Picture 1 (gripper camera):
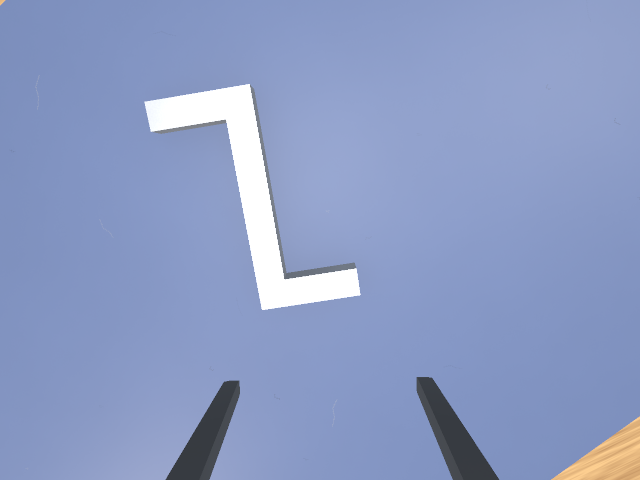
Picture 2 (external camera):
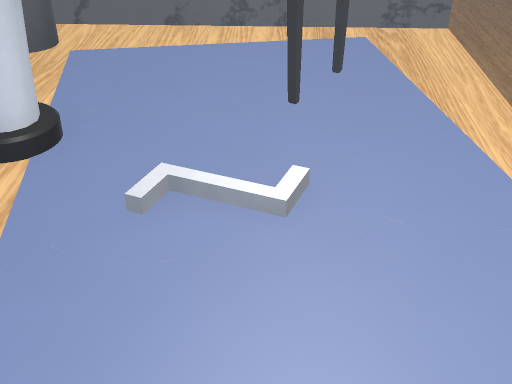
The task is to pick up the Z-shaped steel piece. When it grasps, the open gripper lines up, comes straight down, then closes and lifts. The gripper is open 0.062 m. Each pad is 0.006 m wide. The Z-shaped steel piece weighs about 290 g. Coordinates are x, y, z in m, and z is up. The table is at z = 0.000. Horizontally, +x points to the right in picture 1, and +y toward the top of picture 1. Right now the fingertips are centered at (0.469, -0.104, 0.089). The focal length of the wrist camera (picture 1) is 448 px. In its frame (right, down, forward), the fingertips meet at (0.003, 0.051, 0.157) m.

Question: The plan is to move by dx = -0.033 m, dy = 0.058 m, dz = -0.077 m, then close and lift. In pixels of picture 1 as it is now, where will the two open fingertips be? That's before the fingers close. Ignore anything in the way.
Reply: (199, 203) and (322, 200)

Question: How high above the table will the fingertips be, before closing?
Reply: 0.012 m

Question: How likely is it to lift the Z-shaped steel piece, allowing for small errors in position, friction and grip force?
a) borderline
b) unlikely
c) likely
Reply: a

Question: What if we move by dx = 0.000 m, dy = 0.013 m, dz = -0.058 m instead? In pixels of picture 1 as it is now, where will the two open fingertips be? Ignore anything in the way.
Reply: (261, 301) and (392, 298)

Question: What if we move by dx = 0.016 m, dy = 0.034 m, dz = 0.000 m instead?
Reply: (283, 293) and (466, 289)

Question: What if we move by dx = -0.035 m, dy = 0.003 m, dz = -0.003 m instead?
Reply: (142, 375) and (315, 371)

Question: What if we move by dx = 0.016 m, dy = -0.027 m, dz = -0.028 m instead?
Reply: (290, 413) and (437, 410)

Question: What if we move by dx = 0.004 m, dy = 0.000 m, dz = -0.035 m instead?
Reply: (262, 347) and (407, 344)

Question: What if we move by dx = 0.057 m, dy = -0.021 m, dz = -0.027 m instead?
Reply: (389, 402) and (538, 399)

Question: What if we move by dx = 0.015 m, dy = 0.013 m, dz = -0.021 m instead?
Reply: (287, 330) and (446, 327)

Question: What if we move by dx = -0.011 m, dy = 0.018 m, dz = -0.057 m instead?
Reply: (237, 292) and (368, 289)
